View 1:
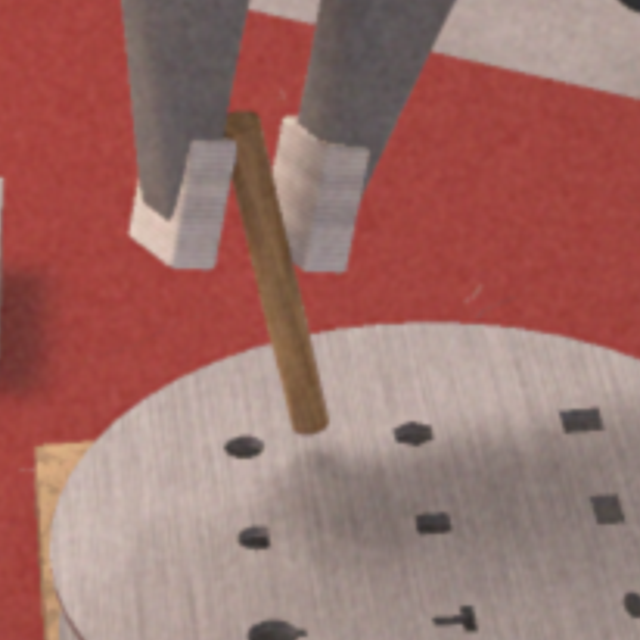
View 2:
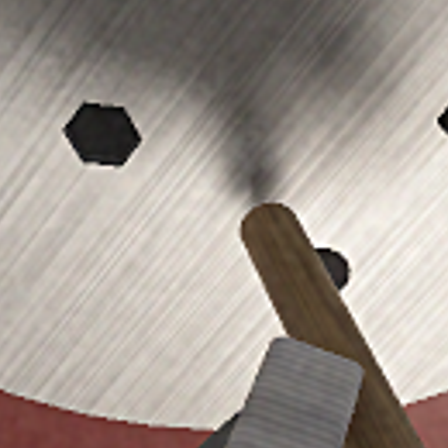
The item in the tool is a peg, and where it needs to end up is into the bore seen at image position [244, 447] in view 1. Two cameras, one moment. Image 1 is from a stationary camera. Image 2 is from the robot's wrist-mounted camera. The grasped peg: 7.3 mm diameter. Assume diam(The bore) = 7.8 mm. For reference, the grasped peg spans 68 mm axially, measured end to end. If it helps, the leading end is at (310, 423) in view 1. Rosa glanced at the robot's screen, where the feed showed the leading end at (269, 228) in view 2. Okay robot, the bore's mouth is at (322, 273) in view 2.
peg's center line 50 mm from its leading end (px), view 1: (258, 205)
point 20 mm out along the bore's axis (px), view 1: (240, 357)
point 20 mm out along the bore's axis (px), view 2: (343, 357)
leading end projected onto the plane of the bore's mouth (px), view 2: (264, 202)
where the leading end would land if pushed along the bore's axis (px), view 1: (311, 454)
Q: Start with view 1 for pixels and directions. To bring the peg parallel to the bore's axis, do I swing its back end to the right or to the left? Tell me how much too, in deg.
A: right, 9°
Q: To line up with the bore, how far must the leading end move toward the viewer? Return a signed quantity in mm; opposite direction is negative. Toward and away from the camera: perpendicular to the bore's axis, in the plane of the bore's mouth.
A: -3.2
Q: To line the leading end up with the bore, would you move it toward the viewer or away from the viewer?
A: away
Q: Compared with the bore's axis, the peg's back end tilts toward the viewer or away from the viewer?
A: toward
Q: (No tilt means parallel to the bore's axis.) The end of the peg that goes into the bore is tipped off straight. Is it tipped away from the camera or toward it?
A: away
